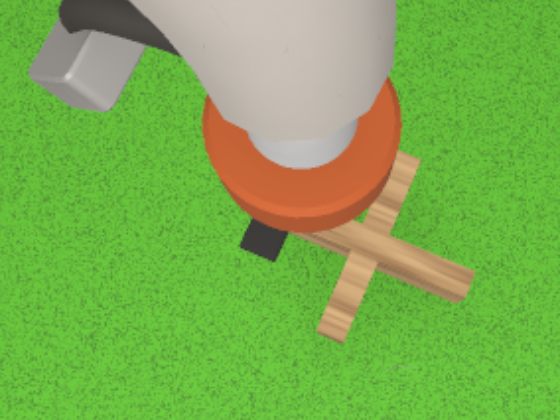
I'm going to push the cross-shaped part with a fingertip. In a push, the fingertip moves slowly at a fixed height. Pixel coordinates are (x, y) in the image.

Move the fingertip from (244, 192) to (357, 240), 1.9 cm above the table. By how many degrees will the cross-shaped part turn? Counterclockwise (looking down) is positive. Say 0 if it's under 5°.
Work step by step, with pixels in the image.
In the image, it goes mostly right.
The center of mass is at (368, 247).
The push's line passes through the center of mass.
Pushing right, through the center of mass, slides it with almost no turn.
Answer: 0
